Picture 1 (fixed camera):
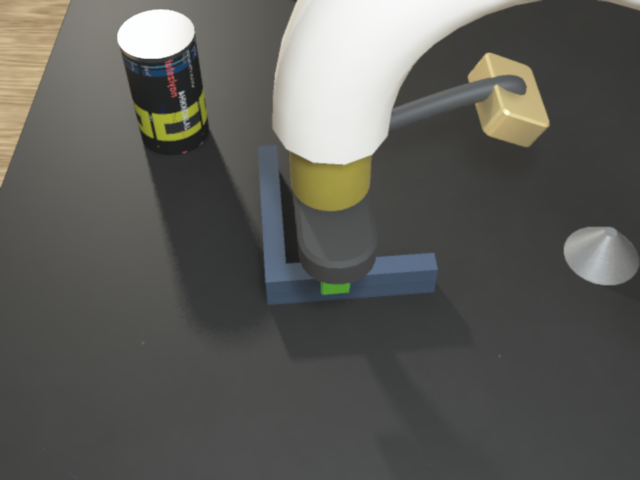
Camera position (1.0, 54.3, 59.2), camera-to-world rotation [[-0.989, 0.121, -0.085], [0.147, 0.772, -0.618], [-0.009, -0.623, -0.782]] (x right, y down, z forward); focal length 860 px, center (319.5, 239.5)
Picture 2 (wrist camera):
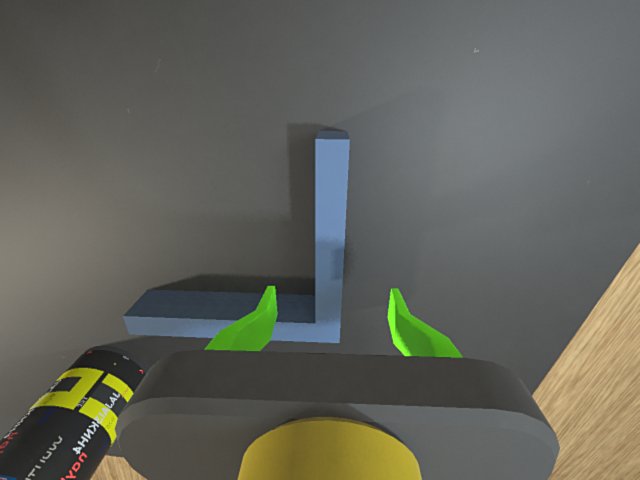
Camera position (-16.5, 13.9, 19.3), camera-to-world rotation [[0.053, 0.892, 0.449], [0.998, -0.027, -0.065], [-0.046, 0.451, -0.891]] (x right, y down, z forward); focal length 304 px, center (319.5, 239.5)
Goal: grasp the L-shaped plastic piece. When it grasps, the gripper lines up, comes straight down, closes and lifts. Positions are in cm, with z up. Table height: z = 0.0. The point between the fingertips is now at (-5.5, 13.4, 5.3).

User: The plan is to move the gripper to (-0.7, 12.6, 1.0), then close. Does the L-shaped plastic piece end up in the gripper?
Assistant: No.

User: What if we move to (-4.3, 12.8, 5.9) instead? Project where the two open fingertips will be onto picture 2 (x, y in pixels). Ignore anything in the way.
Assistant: (266, 324) and (379, 327)

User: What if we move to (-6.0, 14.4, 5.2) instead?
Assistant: (292, 293) and (407, 295)

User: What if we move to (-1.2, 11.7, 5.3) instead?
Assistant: (257, 354) and (358, 357)

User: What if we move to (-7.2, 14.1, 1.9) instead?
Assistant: (292, 245) and (393, 247)

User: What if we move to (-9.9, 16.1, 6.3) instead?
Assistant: (316, 238) and (454, 240)

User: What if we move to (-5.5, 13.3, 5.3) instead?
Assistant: (274, 300) and (387, 303)

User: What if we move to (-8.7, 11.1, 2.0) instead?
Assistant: (243, 227) and (346, 229)

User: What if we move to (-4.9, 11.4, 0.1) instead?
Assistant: (262, 263) and (350, 265)
